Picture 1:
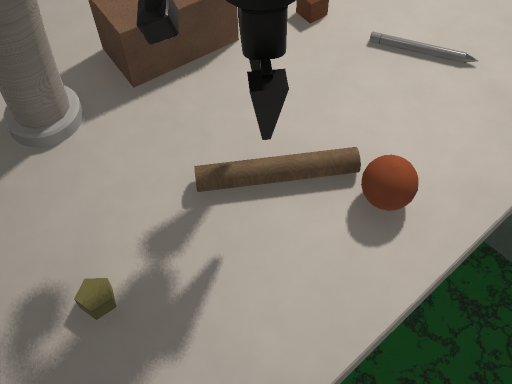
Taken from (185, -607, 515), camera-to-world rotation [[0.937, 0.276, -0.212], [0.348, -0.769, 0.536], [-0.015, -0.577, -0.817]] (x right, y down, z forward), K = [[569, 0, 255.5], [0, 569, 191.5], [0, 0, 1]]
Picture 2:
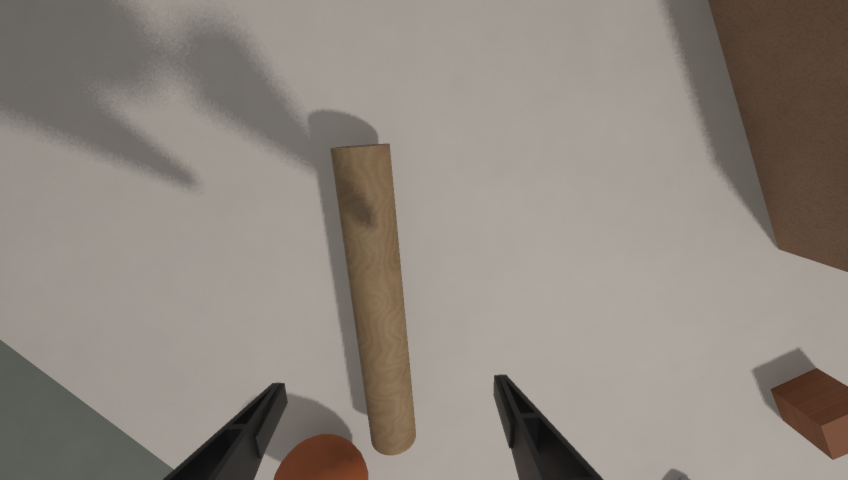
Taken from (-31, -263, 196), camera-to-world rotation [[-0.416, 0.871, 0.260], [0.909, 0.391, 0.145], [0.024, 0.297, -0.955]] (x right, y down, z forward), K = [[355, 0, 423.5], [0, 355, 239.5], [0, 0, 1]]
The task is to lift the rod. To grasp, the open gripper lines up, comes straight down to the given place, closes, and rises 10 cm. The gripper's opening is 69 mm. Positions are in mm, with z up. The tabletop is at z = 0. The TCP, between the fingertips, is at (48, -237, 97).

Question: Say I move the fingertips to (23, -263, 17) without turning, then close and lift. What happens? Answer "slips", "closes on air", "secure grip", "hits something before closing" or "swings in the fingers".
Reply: secure grip

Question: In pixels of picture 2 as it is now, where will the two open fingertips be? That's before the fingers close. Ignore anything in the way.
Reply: (306, 230) and (439, 226)
